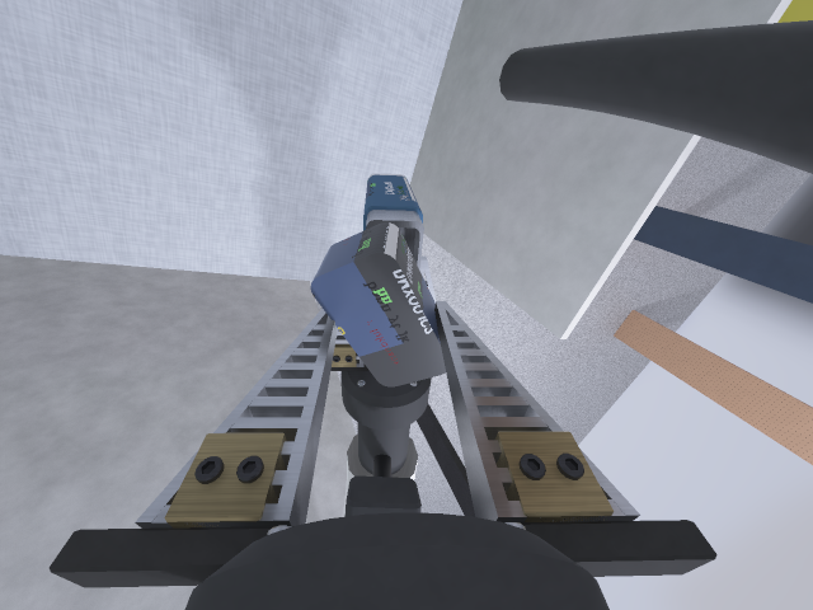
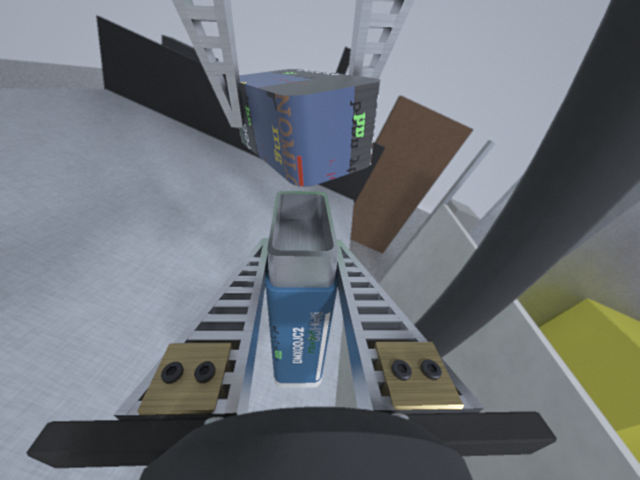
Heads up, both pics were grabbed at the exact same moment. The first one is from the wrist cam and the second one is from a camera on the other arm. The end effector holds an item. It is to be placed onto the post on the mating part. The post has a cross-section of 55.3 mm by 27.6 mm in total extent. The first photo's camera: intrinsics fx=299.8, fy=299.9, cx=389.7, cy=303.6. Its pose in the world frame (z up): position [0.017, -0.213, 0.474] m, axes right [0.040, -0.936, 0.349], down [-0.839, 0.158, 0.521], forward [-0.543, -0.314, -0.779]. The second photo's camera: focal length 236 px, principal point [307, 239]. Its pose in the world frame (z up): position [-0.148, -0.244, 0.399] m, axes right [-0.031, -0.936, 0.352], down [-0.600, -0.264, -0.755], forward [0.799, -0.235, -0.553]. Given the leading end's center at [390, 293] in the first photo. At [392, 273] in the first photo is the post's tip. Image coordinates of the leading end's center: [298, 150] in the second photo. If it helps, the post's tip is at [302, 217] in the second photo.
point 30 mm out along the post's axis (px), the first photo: [396, 305]
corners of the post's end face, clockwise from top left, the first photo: [366, 219], [425, 221], [414, 317], [366, 316]
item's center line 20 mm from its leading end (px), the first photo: [387, 323]
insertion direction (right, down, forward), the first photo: [-0.04, -0.54, 0.84]
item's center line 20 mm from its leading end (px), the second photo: [293, 93]
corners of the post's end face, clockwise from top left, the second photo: [276, 190], [326, 191], [340, 256], [265, 255]
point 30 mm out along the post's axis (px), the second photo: [304, 151]
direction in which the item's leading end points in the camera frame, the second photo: [0.06, 0.76, 0.65]
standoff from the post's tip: 29 mm
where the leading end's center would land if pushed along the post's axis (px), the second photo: [296, 211]
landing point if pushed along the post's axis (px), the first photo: [388, 264]

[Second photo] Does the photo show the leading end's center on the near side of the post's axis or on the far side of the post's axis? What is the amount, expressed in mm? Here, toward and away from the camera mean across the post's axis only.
far side, 5 mm

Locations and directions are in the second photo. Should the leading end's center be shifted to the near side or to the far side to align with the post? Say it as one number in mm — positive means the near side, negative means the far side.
5

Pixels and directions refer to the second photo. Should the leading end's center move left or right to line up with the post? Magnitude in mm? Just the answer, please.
right, 3 mm

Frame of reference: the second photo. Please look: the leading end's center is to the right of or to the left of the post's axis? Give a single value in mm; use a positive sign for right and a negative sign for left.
-3

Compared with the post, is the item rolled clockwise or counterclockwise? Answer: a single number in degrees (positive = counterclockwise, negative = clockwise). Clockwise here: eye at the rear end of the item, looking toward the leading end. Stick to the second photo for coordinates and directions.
28

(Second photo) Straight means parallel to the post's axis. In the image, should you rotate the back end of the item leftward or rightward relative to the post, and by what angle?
Rightward, 6°

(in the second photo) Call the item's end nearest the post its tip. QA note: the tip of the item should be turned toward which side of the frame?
Left

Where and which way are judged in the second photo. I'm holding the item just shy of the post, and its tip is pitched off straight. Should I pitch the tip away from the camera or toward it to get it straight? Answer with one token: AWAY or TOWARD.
TOWARD

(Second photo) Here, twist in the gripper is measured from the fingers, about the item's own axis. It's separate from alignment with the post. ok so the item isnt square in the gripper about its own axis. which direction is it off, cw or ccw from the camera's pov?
ccw

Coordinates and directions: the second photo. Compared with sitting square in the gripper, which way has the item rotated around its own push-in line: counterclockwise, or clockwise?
It has rotated counterclockwise, by 27 degrees.

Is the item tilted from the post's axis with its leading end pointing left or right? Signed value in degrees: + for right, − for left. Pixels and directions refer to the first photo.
6

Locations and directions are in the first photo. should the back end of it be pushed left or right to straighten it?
right
